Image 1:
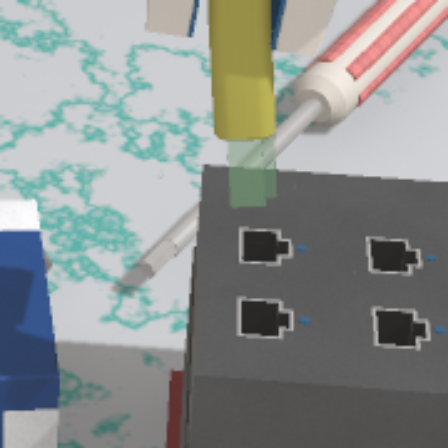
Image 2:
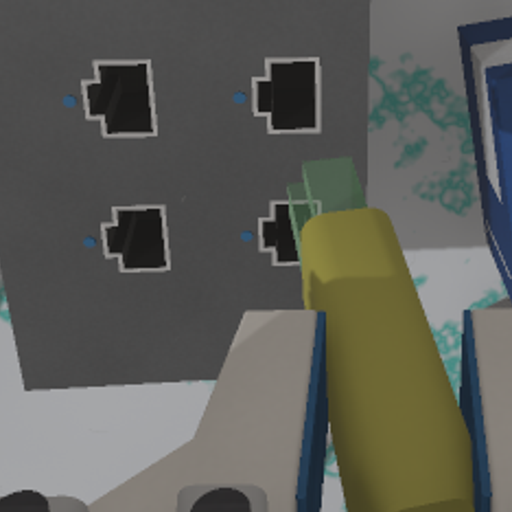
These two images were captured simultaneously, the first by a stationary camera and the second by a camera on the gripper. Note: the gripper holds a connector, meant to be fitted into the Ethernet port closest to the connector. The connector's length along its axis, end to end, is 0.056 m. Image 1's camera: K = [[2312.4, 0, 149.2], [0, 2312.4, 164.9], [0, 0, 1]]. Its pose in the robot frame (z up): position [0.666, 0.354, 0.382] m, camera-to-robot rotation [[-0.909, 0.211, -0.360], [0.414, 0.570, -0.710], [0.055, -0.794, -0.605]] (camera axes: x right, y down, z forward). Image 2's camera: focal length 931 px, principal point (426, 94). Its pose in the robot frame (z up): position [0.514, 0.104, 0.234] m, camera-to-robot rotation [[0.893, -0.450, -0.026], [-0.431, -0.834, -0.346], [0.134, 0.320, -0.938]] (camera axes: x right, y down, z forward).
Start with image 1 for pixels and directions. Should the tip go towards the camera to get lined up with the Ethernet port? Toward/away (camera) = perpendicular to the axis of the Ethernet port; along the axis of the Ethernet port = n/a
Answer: yes
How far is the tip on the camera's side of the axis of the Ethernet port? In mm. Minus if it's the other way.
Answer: -1.6
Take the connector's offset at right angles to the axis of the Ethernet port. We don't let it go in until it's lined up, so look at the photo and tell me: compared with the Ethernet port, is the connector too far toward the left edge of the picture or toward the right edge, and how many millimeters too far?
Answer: Toward the left edge, 4.7 mm
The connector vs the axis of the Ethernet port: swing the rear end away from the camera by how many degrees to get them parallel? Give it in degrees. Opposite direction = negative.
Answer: -1
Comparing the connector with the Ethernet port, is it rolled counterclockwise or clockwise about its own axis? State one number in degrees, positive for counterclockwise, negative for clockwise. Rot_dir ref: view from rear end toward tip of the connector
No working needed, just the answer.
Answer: 1
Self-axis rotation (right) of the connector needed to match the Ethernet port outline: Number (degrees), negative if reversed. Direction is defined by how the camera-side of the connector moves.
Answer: -1
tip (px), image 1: (247, 193)
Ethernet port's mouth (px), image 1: (260, 318)
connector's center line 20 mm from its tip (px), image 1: (243, 98)
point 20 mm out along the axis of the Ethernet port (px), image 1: (269, 229)
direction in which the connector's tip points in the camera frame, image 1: [0.06, 0.89, 0.46]
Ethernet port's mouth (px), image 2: (293, 96)
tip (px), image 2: (327, 193)
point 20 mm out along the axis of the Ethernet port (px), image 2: (293, 158)
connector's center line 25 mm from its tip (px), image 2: (361, 313)
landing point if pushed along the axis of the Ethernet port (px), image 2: (322, 105)
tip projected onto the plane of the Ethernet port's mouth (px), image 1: (236, 311)
